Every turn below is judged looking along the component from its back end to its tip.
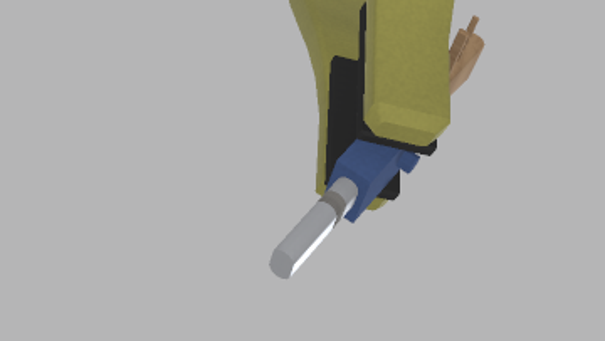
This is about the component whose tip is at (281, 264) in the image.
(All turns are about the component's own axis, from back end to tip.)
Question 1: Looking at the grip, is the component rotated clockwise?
Yes
